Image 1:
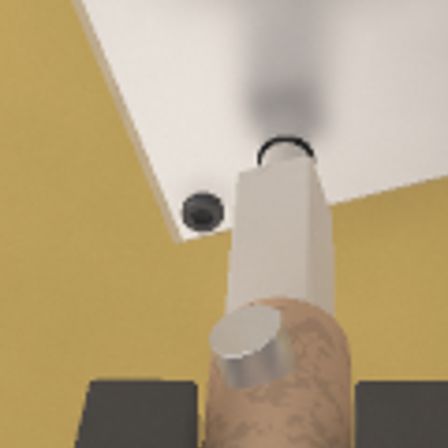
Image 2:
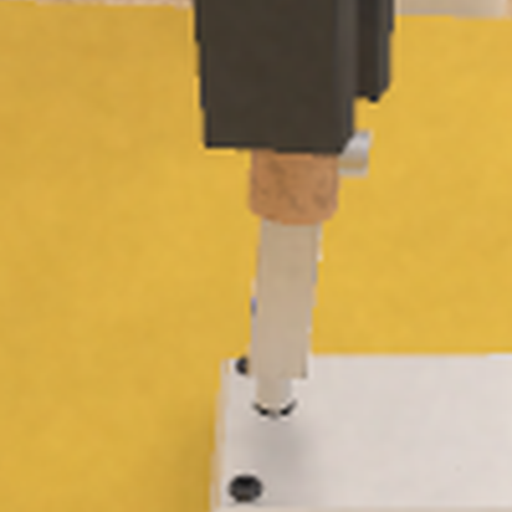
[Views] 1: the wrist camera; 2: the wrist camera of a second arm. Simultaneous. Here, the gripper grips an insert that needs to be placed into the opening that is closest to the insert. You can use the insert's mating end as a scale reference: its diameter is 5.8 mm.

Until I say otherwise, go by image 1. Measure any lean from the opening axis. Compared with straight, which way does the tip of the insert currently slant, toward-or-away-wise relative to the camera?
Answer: Away from the camera
